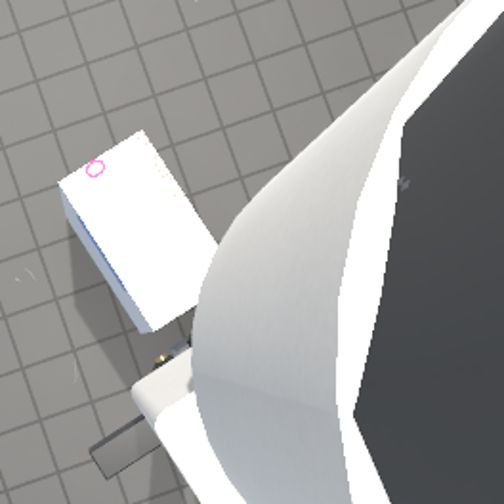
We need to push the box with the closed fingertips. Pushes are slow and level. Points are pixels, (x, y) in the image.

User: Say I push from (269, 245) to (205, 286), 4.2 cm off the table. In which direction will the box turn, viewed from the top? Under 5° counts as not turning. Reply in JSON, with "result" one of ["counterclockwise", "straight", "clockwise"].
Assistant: {"result": "clockwise"}
